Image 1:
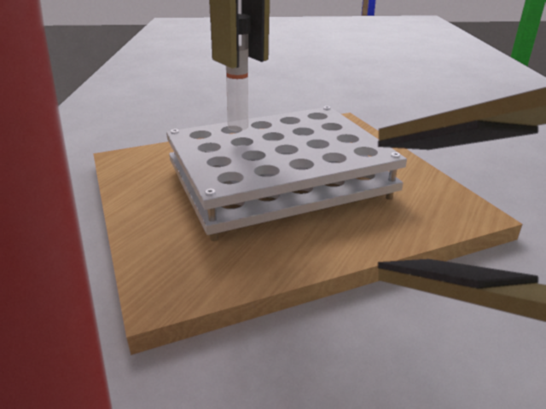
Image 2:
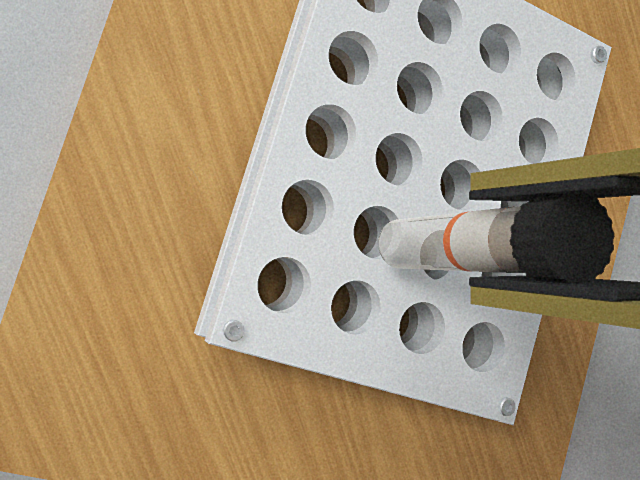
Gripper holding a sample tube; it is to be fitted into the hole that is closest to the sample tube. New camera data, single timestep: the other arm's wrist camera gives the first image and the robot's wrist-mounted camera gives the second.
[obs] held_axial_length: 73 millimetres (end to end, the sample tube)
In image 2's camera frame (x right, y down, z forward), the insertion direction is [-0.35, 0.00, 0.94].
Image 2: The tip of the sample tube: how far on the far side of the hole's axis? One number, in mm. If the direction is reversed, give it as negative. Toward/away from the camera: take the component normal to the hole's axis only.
0.9
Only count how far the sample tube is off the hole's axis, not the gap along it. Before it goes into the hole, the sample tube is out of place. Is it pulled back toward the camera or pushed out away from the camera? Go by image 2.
Pushed out
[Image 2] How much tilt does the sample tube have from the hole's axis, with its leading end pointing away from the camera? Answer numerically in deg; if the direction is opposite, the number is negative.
-1
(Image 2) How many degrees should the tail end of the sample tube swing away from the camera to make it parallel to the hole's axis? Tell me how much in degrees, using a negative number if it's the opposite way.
-1
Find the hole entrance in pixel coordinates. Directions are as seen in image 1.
(242, 141)
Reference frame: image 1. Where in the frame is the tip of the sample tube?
(238, 127)
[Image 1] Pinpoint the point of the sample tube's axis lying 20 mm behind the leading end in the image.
(237, 99)
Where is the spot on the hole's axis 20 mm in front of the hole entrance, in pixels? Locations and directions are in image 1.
(240, 115)
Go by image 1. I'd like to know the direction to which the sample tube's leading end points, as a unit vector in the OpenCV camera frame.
[-0.02, 0.85, 0.52]
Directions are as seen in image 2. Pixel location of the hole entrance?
(377, 232)
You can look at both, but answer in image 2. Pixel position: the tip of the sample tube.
(398, 244)
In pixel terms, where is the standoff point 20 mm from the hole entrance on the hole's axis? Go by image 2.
(408, 231)
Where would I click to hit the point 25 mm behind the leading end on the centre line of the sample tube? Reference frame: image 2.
(444, 242)
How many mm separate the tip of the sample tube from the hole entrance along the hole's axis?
12.1 mm
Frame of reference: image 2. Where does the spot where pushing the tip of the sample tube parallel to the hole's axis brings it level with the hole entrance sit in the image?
(380, 243)
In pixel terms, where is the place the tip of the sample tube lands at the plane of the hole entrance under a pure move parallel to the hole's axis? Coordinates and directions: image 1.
(238, 143)
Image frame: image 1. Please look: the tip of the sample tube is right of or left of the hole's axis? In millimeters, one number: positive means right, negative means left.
-2.3
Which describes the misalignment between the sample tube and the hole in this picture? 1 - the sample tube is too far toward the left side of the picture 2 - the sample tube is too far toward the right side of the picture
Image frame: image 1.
1
